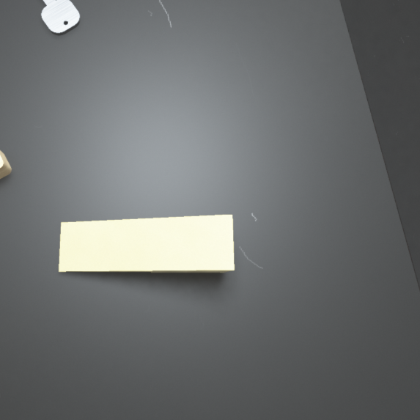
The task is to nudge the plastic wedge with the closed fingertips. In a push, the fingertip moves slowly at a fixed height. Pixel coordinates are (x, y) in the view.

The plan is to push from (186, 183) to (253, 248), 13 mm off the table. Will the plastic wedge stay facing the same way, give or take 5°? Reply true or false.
false
